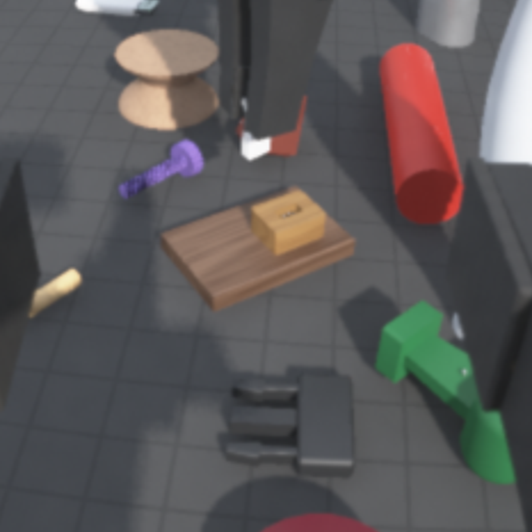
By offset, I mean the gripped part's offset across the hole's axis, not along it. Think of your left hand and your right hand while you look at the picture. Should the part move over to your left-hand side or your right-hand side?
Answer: It should move over to the right-hand side.

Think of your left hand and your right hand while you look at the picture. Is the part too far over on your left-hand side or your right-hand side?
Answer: It's too far over on the left-hand side.

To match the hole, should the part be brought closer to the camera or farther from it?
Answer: Closer

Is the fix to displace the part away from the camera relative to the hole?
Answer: No

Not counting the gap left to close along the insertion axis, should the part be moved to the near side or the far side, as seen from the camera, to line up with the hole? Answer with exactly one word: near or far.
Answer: near
